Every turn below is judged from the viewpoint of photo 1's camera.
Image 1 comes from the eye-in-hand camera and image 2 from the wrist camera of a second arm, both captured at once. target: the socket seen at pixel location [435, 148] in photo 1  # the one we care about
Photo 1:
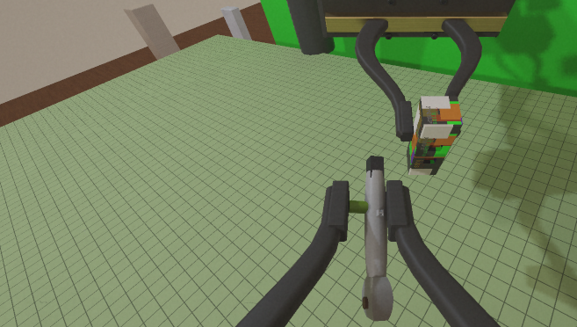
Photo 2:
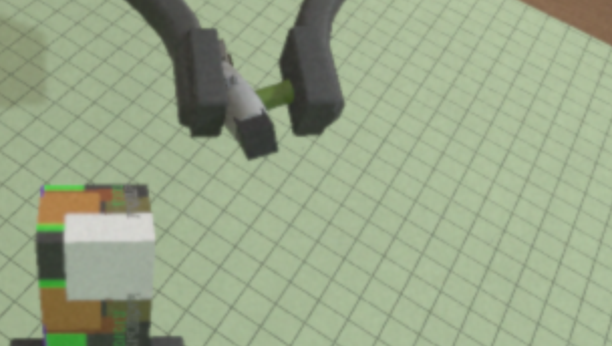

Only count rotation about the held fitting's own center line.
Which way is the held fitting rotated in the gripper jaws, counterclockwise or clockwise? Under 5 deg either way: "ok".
clockwise
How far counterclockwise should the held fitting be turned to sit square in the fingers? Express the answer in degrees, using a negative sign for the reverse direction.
17.3
